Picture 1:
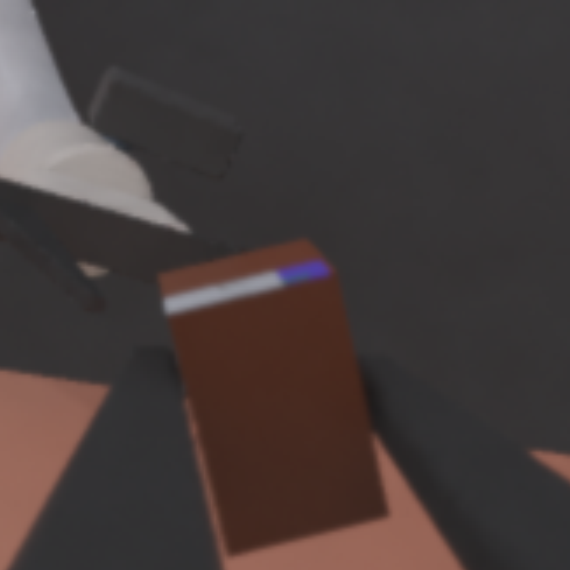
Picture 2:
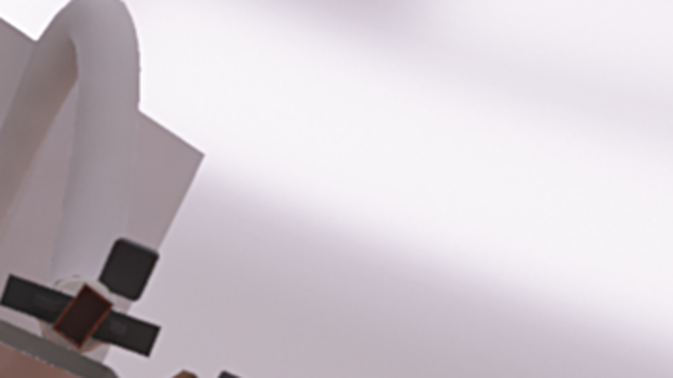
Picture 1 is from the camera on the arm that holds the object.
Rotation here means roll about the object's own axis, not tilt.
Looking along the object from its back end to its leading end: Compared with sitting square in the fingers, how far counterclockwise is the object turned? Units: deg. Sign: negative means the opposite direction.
17
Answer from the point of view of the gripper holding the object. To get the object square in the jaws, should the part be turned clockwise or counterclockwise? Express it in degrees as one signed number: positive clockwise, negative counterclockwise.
17
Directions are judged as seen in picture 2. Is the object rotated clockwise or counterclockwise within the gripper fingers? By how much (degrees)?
Clockwise, 17°
